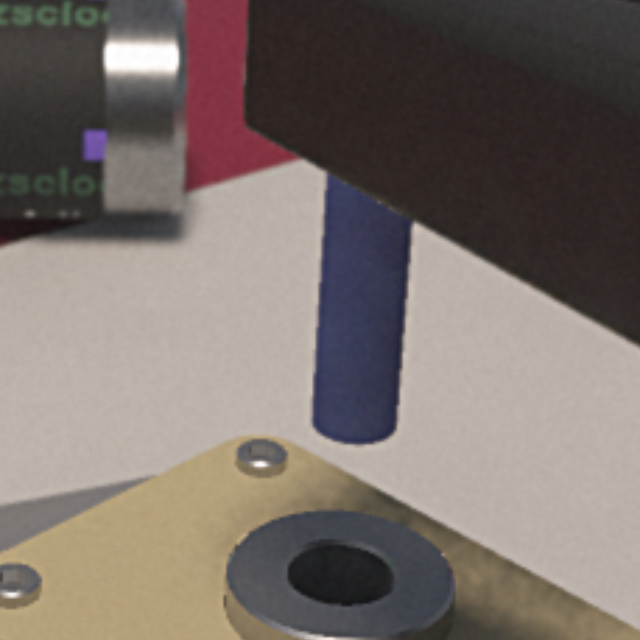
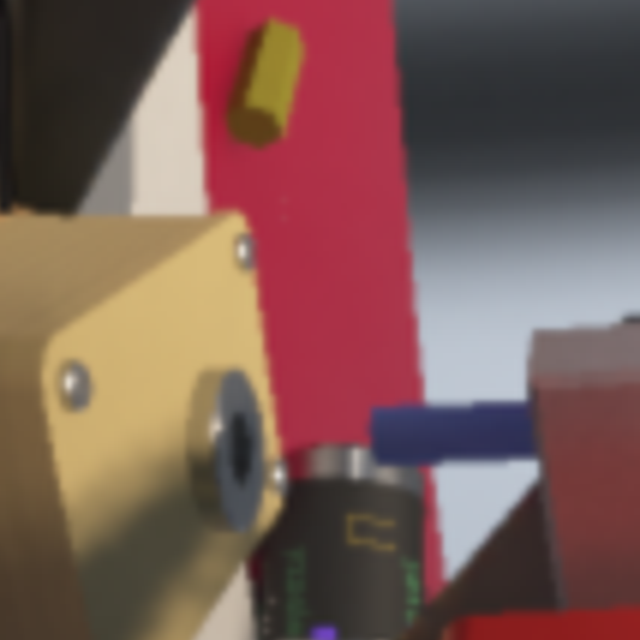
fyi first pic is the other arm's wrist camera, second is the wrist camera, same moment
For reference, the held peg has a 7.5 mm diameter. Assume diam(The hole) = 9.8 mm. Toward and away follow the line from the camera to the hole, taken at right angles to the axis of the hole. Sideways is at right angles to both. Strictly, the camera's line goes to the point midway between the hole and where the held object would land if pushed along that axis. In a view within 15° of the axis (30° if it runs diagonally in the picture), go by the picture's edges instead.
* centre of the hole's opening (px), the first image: (340, 571)
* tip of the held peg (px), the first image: (354, 422)
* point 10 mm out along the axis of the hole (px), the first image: (347, 477)
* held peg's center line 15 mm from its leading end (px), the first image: (364, 268)
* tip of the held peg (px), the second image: (376, 436)
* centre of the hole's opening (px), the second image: (242, 449)
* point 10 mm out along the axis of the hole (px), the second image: (320, 449)
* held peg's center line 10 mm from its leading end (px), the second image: (458, 433)
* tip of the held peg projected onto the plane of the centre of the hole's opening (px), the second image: (234, 437)
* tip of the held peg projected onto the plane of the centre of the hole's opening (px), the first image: (342, 593)
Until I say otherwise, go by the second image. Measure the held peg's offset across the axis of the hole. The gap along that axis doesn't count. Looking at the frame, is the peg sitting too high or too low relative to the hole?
Too high
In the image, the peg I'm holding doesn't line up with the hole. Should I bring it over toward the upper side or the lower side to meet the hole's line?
lower
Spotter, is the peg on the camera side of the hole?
Yes
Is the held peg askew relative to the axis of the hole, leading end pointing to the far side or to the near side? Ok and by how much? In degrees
0°
